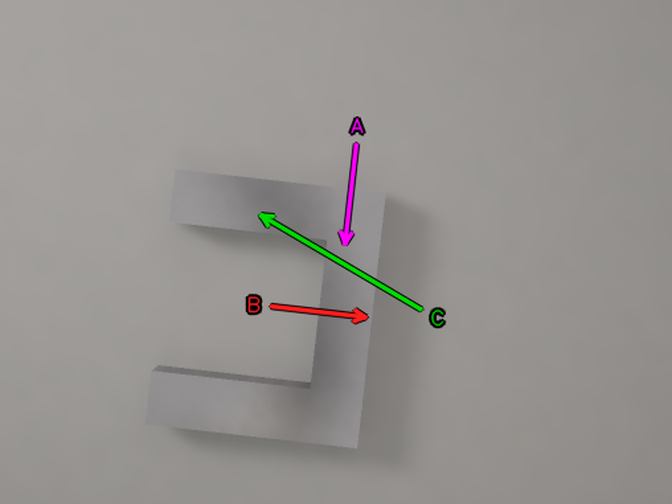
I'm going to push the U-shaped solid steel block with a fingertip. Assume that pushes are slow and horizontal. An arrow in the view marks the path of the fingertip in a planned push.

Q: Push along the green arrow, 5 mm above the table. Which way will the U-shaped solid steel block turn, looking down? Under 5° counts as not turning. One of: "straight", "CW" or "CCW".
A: CCW
